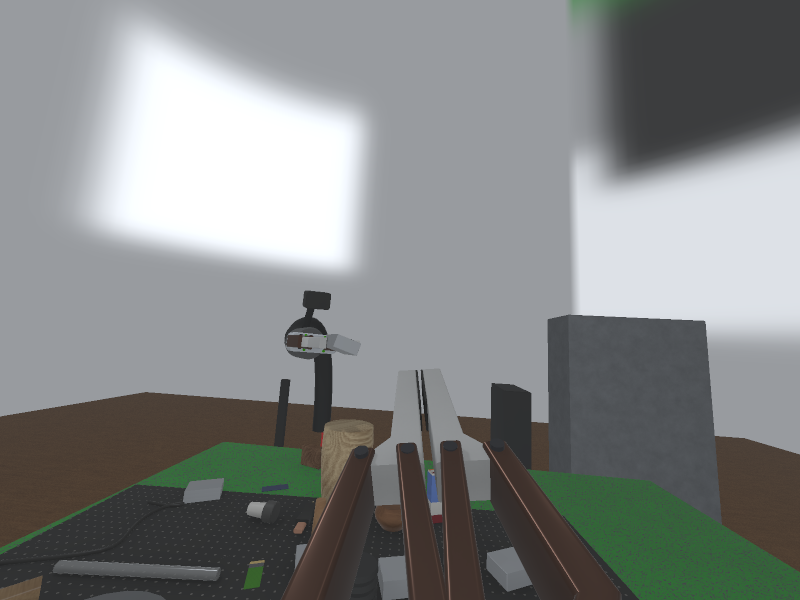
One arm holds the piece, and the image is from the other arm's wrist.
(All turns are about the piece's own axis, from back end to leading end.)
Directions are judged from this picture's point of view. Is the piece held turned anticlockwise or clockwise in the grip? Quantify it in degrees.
clockwise, 16°
